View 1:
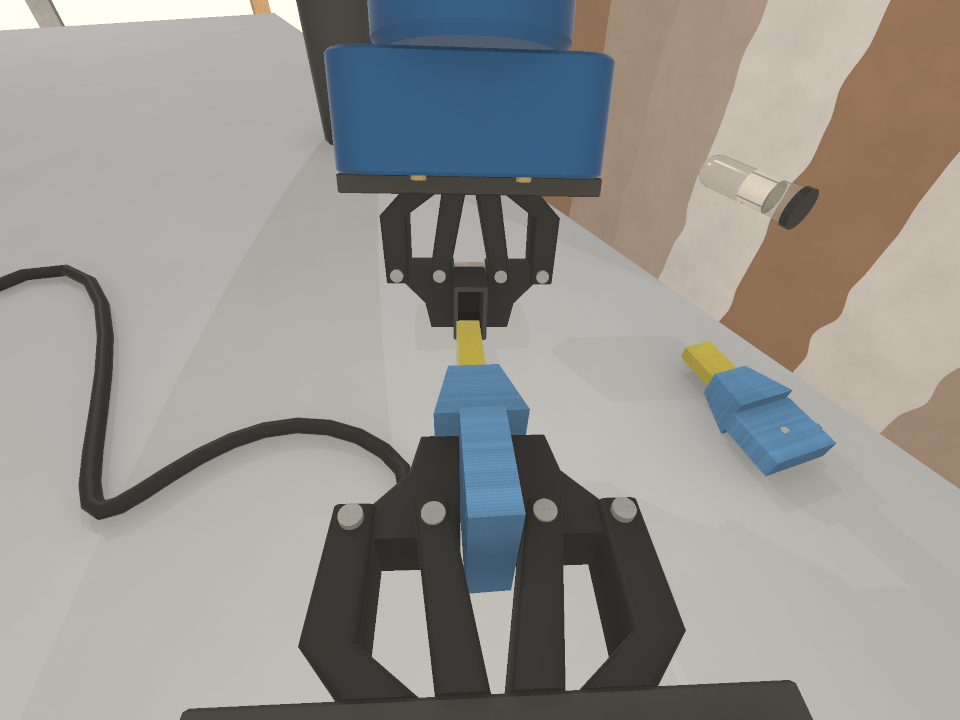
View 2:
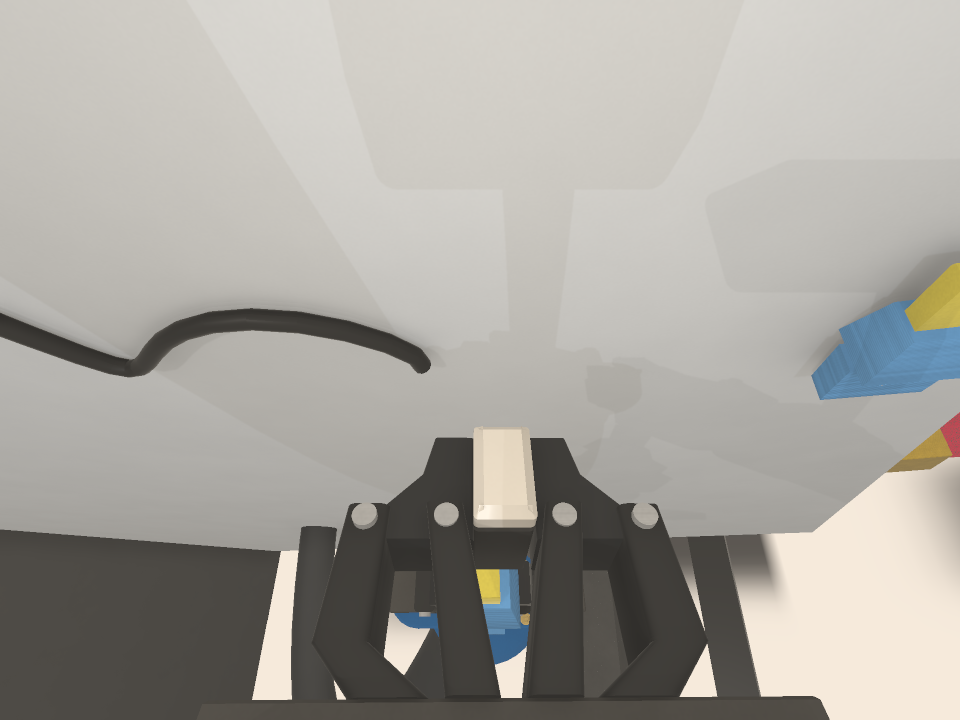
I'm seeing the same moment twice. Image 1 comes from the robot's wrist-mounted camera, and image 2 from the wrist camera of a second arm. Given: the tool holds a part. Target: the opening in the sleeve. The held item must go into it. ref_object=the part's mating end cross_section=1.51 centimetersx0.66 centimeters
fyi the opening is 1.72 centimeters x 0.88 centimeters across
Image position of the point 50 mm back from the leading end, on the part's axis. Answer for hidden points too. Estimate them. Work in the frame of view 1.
x=483, y=480
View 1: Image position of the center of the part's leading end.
x=467, y=339
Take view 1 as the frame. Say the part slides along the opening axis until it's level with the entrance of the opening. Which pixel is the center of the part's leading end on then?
x=465, y=308
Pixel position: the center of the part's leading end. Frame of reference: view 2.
x=487, y=568
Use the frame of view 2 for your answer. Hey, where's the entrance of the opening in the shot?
x=497, y=526
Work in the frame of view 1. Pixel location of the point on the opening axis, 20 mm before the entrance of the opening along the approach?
x=472, y=341
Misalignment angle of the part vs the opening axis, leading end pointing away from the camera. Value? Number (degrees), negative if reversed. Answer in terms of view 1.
-11
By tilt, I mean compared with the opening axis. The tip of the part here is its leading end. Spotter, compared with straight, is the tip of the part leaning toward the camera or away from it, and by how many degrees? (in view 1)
Toward the camera, 11°
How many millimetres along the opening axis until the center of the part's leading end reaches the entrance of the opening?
23.4 mm
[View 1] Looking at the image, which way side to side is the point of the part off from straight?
Left
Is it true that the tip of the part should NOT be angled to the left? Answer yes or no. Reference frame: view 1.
yes
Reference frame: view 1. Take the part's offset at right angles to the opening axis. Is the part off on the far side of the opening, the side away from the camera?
No
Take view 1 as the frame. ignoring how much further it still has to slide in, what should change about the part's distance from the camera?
make it farther
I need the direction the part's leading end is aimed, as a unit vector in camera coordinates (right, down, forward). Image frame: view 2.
[-0.03, -0.53, -0.85]
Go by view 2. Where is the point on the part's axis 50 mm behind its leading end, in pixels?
x=490, y=586
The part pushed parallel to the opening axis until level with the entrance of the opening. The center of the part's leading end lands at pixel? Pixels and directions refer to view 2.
x=490, y=536
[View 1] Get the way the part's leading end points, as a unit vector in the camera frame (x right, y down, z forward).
[-0.09, -0.65, 0.75]
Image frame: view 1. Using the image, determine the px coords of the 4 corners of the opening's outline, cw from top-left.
x=457, y=291, x=483, y=292, x=482, y=336, x=457, y=336
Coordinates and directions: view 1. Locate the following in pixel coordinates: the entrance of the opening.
x=470, y=314
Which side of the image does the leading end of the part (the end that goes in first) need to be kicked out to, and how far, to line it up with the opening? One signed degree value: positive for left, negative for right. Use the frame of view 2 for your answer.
-2°
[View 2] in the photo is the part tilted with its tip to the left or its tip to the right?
left
